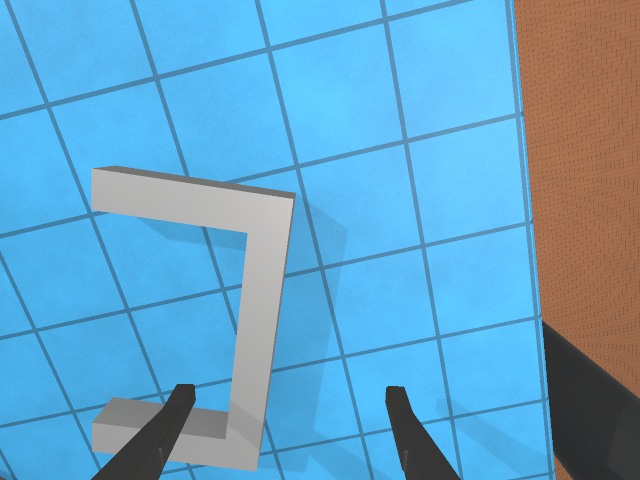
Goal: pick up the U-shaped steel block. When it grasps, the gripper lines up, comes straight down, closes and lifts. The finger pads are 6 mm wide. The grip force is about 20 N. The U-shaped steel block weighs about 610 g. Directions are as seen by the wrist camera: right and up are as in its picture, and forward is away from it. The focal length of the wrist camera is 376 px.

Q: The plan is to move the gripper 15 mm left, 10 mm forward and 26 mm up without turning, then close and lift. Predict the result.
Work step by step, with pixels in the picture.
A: Open fingertips: (171, 328) and (350, 330)
Their height above the table: 7 mm
Way in: clear.
The fingers overlap it by 11 mm from their tips.
Width at the pads: 17 mm
Once gripped, the pads press on it about 5° from head-on.
Weight: about 610 g
Center of mass: (216, 330), 19 mm horizontally from the middle of where it's gripped
The pads can hold that.
Answer: It's held firmly, and lifts cleanly.

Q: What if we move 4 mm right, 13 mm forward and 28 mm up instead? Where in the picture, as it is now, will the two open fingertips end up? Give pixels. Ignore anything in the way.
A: (213, 323) and (389, 325)
